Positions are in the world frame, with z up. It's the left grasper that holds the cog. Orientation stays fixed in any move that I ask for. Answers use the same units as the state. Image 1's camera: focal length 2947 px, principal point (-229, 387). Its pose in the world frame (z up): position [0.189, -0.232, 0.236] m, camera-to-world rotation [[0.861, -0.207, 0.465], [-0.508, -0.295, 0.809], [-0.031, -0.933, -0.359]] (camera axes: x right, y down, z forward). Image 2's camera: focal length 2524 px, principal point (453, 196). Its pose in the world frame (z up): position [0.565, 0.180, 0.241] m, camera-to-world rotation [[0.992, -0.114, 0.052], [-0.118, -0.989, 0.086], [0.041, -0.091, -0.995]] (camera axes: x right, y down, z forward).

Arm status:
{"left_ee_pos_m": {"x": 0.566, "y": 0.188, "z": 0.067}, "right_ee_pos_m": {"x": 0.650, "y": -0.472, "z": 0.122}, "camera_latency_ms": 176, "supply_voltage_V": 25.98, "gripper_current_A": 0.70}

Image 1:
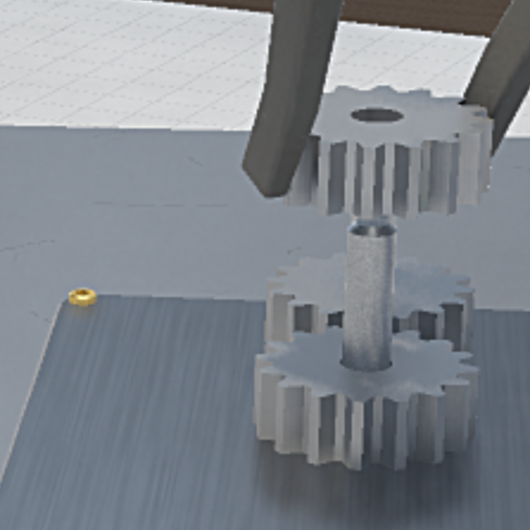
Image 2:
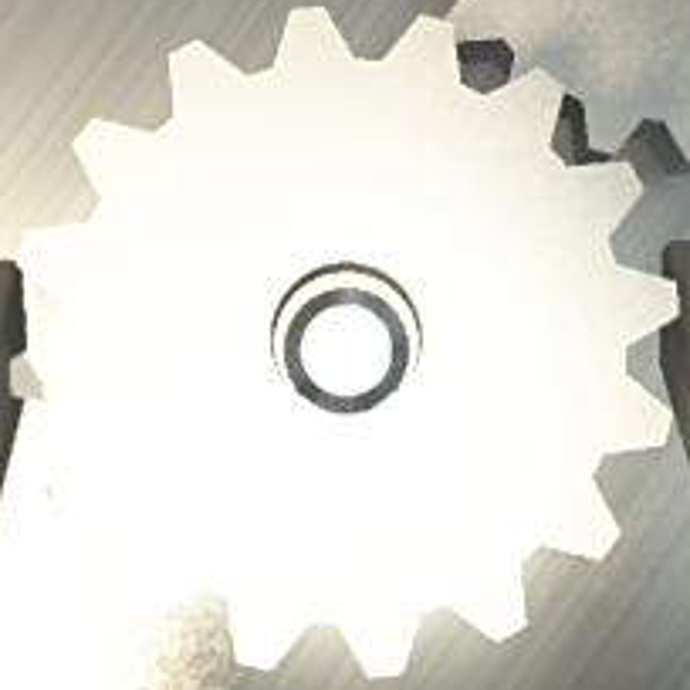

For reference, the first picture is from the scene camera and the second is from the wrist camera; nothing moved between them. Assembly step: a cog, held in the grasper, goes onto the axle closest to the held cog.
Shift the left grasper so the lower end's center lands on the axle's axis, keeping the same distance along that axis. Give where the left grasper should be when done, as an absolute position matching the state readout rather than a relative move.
{"x": 0.566, "y": 0.188, "z": 0.067}
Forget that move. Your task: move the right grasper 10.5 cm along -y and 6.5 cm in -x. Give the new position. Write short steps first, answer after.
Now at {"x": 0.650, "y": -0.472, "z": 0.122}
Move by {"x": -0.065, "y": -0.105, "z": 0.000}
x: 0.650 - 0.065 = 0.585
y: -0.472 - 0.105 = -0.577
z: 0.122 + 0.000 = 0.122
Answer: {"x": 0.585, "y": -0.577, "z": 0.122}
